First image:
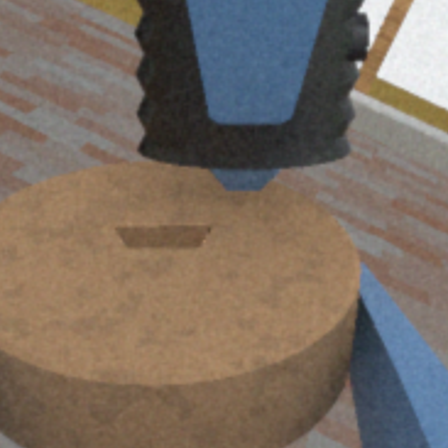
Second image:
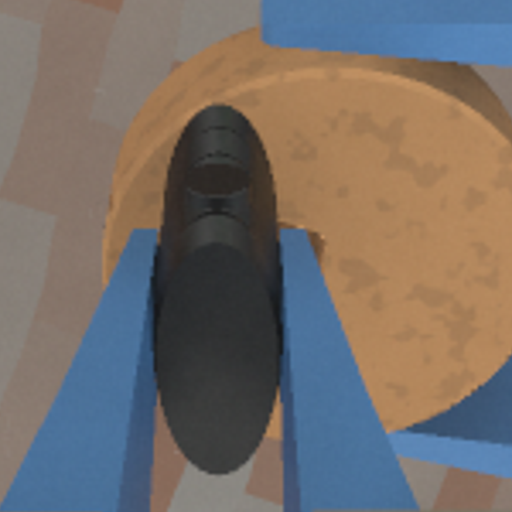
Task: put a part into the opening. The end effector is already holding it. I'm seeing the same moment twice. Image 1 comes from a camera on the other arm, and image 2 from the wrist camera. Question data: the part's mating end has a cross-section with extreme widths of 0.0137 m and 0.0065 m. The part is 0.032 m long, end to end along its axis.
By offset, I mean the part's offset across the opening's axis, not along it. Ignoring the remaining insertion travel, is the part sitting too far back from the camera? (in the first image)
Yes.
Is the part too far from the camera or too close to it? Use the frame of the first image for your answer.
Too far from the camera, by 10 mm.
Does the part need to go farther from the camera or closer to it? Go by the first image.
Closer to the camera, by 10 mm.
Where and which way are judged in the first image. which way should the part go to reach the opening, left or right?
left
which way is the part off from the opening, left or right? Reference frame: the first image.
right
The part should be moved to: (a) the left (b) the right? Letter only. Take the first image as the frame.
a
